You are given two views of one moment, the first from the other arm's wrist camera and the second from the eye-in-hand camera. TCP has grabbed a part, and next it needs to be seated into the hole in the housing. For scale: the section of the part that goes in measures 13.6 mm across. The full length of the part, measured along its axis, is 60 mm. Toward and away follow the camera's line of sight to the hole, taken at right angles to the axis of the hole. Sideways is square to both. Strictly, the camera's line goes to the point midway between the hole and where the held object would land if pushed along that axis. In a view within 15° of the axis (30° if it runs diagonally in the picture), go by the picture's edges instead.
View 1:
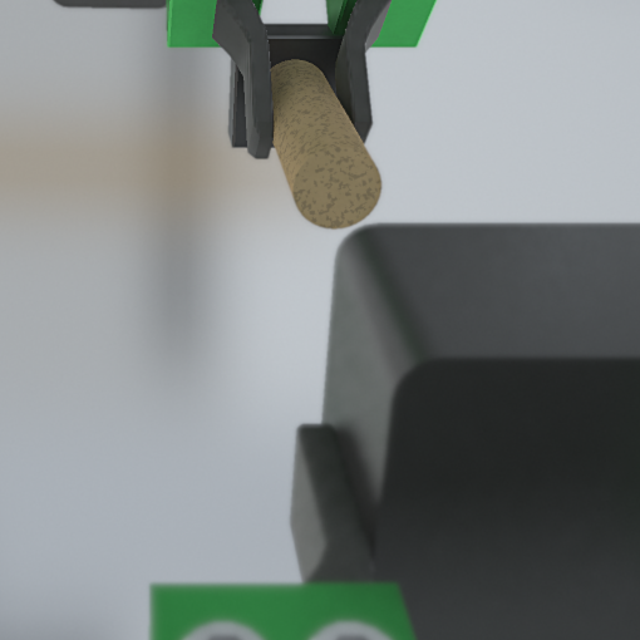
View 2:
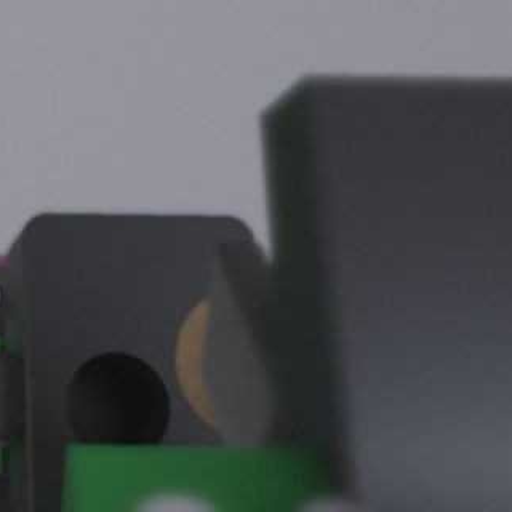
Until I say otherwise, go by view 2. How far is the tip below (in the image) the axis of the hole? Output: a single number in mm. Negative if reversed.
-1.3
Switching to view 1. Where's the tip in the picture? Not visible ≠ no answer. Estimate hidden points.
x=337, y=188
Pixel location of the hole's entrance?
x=443, y=423
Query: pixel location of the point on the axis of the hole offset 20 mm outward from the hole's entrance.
x=398, y=325
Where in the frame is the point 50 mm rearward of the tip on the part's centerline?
x=292, y=92
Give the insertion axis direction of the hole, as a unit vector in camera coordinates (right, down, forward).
[0.00, 0.39, -0.92]
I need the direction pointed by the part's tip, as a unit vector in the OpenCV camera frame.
[0.00, 0.39, -0.92]
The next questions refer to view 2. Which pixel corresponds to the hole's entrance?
x=118, y=406
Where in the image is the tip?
x=251, y=363
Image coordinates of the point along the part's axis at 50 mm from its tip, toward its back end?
x=473, y=307
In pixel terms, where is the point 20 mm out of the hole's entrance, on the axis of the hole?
x=146, y=399
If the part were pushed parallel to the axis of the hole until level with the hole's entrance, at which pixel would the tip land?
x=125, y=395
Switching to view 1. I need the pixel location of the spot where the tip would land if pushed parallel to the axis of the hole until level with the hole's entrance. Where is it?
x=452, y=435
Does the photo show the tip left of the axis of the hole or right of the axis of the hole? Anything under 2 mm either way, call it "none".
none
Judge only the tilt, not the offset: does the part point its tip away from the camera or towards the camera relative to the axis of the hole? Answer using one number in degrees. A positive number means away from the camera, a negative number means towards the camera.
0.0
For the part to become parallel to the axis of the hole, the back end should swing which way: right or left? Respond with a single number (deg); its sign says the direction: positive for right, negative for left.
0.0
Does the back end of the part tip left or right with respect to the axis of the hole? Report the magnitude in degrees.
0.0 degrees
